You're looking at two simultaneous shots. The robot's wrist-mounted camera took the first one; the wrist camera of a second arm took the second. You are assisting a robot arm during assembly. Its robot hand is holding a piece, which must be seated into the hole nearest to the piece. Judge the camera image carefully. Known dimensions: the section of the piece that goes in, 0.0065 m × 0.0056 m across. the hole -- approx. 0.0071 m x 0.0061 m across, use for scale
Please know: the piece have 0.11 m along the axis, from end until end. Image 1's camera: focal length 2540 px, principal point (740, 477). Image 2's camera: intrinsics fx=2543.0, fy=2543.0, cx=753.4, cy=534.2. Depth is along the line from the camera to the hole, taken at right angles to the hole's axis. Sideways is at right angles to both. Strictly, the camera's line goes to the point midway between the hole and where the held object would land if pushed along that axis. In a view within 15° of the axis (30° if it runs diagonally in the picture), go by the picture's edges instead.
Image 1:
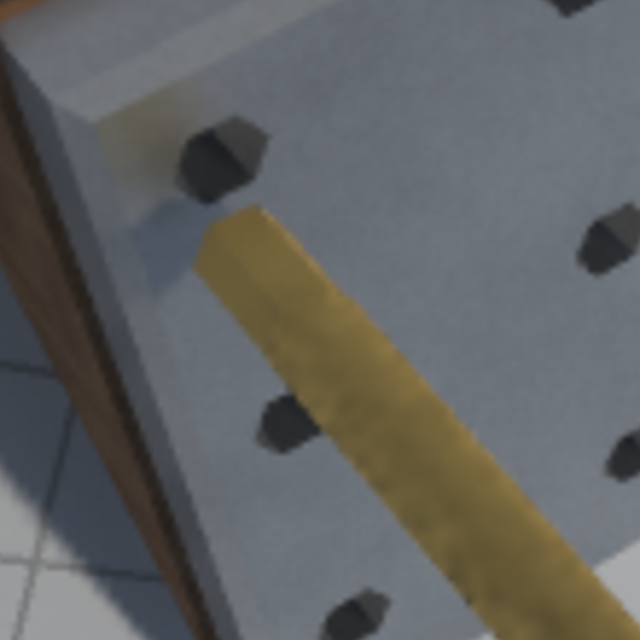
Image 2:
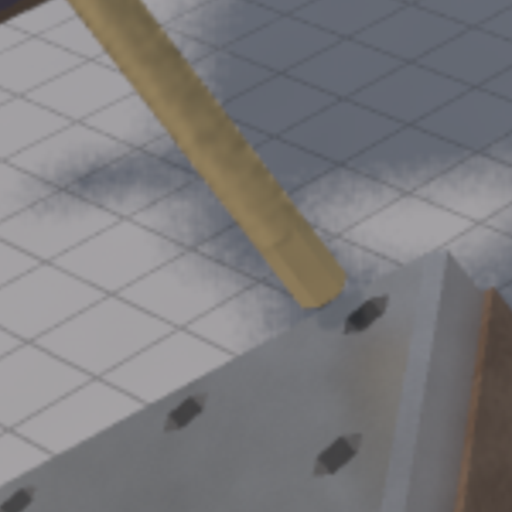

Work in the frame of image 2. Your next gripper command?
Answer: Swing the piece's tail end 3 degrees left, pivoting on its tip. Turn it 5 degrees counterclockwise, as seen from its tail end. Shift the piece 2.0 mm right and 3.0 mm to the near side. Then slide it straight in.
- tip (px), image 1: (235, 243)
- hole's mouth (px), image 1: (221, 160)
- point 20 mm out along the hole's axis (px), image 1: (386, 357)
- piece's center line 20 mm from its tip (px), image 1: (399, 434)
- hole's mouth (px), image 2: (366, 314)
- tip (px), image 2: (326, 293)
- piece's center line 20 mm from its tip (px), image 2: (226, 161)
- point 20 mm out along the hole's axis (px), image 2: (259, 187)
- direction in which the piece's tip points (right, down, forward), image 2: [0.47, 0.69, 0.55]
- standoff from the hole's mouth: 3.9 mm
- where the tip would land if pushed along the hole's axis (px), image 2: (346, 317)
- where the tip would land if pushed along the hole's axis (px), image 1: (205, 207)
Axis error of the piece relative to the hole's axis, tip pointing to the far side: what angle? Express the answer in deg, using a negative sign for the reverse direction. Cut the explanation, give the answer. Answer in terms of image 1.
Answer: +3
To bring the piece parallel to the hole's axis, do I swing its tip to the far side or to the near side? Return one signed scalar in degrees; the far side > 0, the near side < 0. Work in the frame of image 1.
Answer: -3
